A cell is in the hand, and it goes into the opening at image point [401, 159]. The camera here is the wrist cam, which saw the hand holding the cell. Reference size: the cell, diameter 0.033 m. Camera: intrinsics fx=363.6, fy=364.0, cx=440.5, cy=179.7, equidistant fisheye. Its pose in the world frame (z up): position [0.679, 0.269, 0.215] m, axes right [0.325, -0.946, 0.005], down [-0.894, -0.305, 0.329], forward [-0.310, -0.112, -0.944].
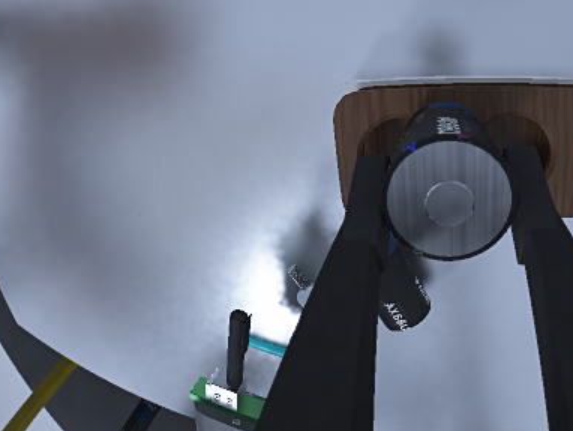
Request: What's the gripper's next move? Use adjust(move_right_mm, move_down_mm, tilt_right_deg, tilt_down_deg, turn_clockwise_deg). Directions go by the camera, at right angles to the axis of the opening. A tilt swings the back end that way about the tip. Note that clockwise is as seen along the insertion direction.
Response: adjust(-17.6, 8.0, 0, 0, 0)

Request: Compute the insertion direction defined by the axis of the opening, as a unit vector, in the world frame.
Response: [0.00, 0.00, -1.00]

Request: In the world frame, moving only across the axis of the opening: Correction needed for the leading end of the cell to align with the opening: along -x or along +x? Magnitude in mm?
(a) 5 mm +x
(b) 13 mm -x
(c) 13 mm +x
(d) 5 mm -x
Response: b

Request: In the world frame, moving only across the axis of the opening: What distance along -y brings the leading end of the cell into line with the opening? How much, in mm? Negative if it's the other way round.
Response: -14

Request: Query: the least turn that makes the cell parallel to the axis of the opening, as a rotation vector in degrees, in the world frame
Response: [0, 0, 0]

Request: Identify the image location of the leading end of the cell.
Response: (444, 142)

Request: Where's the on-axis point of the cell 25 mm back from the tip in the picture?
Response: (445, 160)

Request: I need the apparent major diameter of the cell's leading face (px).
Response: 83

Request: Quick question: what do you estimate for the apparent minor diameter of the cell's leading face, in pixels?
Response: 80

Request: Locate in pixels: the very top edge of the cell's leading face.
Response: (444, 101)

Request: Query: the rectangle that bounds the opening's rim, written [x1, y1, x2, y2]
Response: [361, 118, 443, 197]

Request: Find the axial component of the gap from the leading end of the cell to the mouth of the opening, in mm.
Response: 5

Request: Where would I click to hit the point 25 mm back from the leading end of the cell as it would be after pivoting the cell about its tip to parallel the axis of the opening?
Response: (445, 160)

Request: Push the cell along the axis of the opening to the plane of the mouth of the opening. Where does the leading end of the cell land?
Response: (444, 140)

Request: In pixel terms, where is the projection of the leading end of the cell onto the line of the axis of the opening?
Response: (400, 162)
